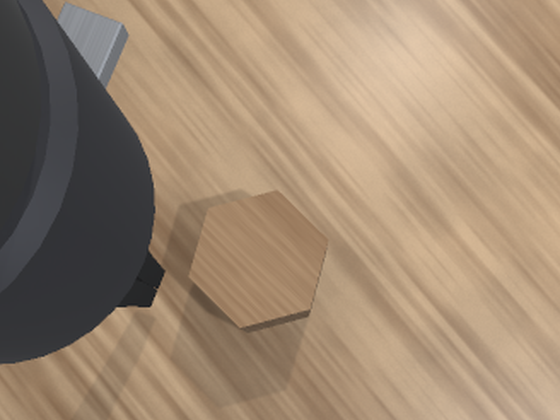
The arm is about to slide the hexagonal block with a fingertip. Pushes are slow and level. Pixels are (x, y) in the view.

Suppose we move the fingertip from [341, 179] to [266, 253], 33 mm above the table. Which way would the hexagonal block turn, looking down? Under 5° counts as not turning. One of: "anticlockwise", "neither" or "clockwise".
neither
